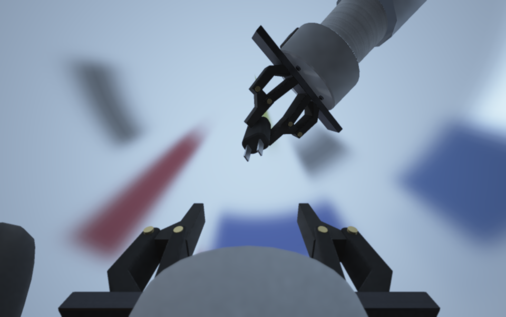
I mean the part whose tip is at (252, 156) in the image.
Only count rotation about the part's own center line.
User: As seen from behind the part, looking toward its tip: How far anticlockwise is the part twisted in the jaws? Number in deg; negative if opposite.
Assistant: 14
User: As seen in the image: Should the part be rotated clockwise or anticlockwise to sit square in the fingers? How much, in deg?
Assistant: Anticlockwise, 14 degrees
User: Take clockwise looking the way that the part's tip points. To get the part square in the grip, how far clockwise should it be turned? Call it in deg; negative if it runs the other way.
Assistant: 14
